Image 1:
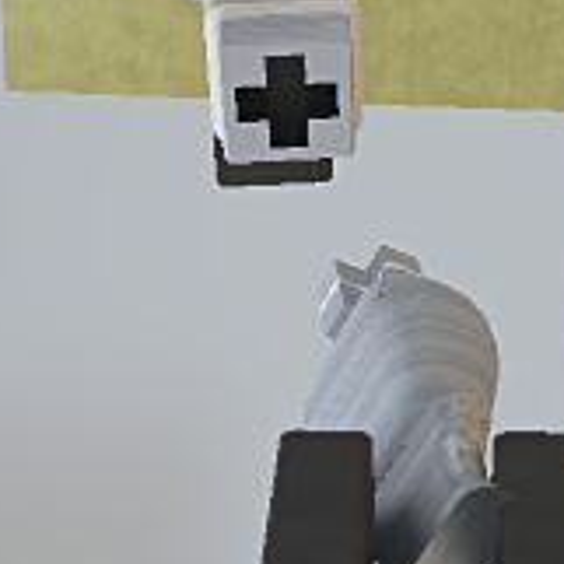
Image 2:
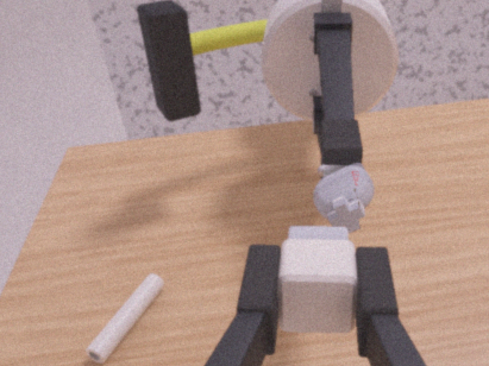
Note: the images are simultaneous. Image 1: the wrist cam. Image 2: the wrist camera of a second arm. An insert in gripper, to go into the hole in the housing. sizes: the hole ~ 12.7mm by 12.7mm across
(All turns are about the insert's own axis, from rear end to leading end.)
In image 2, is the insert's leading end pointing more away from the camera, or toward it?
toward
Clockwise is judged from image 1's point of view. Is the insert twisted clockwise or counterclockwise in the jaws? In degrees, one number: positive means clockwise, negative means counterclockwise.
29
